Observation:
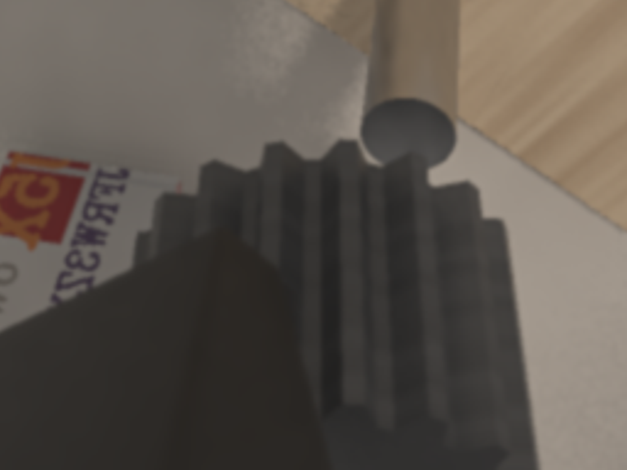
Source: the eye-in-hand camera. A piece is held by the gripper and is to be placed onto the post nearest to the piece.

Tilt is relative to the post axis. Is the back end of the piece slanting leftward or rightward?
It slants rightward.

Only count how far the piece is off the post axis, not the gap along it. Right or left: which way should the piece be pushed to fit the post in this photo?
It should be pushed to the right.

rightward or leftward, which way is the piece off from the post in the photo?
leftward

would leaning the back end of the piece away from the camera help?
no

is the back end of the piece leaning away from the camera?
yes

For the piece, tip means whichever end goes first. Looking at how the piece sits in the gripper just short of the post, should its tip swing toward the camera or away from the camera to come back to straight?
Its tip should swing 7° away from the camera.
